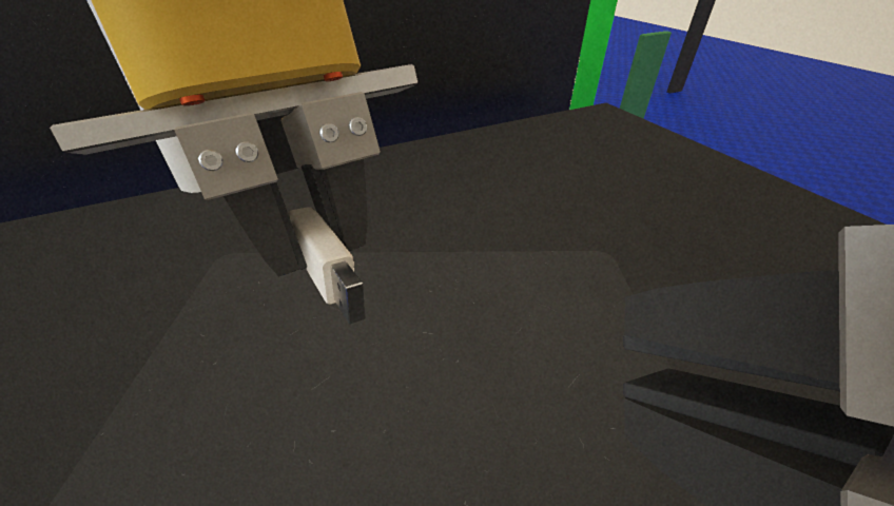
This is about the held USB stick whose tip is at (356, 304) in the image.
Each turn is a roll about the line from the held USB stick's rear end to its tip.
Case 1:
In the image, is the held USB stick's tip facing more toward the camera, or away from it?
toward

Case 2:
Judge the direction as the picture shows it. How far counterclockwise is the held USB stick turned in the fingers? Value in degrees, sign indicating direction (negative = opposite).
-7

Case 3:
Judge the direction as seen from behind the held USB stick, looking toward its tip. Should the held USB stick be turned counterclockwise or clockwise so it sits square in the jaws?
clockwise
